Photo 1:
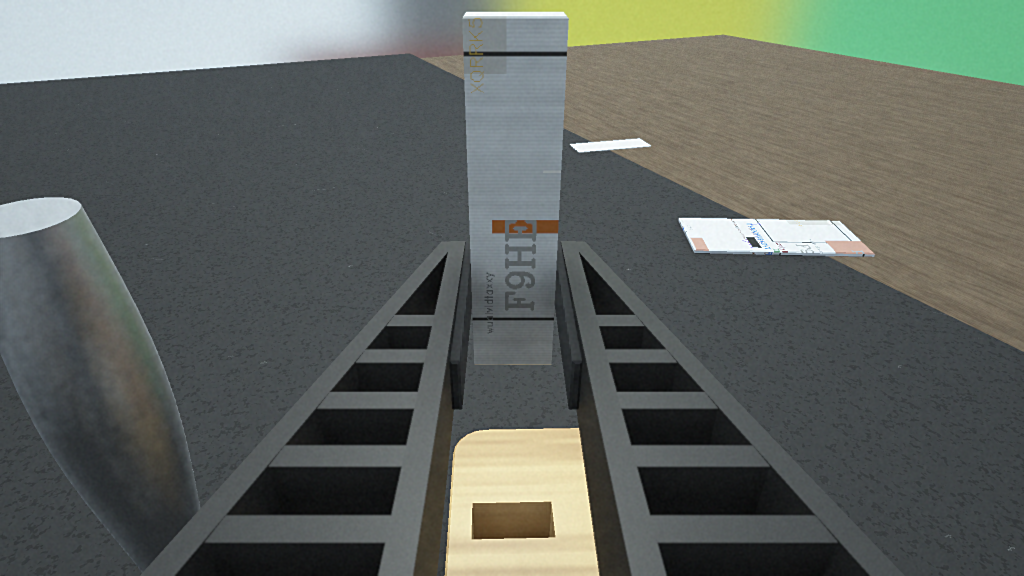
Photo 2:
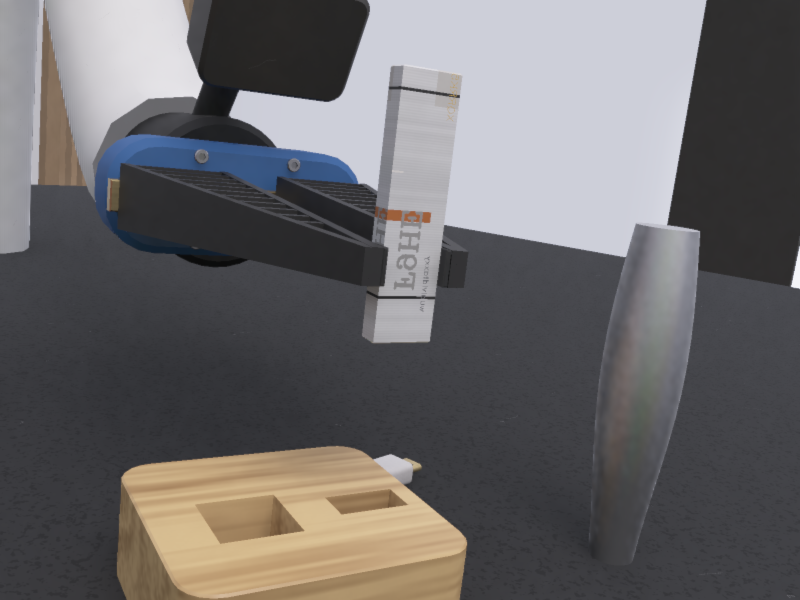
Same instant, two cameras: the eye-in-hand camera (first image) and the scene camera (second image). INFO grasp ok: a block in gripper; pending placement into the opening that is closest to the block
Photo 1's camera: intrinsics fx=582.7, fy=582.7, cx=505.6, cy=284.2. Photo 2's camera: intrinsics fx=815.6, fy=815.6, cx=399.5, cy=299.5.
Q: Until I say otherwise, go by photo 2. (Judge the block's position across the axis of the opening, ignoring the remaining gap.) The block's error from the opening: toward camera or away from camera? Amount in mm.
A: Toward camera, 4 mm.
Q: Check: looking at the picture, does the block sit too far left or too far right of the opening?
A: Too far right
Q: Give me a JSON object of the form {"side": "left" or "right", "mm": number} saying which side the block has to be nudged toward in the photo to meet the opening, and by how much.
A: {"side": "left", "mm": 3}
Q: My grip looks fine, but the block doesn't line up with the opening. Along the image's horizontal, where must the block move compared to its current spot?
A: To the left of it.
